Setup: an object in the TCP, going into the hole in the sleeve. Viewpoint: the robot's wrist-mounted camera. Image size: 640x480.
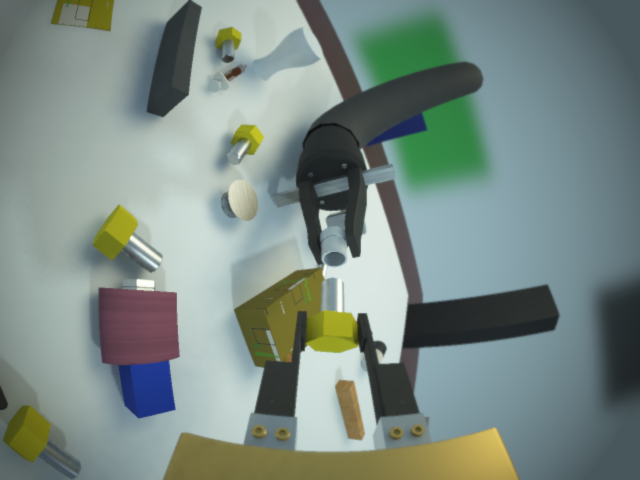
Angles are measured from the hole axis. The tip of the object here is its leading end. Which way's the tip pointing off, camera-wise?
Toward the camera.

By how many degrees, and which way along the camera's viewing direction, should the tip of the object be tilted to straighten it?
4.0° away from the camera

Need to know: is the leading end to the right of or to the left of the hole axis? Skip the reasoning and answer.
Left

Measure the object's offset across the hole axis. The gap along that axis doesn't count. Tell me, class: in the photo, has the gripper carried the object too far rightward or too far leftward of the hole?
It has carried it too far leftward.

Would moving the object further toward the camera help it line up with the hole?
No

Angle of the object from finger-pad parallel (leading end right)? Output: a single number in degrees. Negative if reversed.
0.4
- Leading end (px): (332, 282)
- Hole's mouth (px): (334, 259)
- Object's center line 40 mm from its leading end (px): (332, 343)
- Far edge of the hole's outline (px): (334, 266)
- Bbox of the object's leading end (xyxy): [323, 277, 342, 287]
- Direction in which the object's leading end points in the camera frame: [0.05, -0.74, 0.67]
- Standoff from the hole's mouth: 26.4 mm
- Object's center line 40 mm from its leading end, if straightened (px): (333, 341)
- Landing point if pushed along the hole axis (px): (332, 252)
